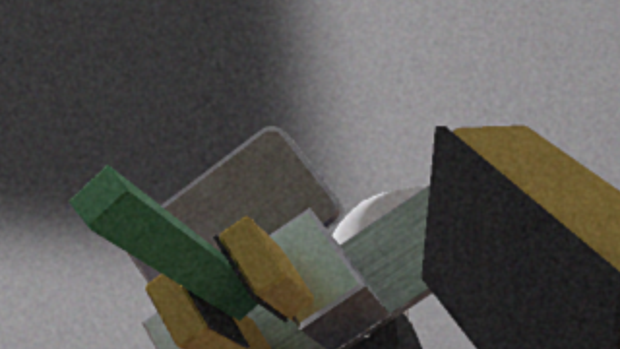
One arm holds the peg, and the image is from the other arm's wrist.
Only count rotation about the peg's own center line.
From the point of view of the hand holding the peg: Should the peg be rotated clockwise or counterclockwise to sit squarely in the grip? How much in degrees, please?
Counterclockwise, 9°

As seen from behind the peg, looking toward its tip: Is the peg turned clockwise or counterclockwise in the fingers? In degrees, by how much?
Clockwise, 9°

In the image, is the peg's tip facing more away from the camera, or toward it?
Toward

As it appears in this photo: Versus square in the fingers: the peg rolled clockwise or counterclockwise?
Counterclockwise

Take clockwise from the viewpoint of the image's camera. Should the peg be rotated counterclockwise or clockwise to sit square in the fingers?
Clockwise
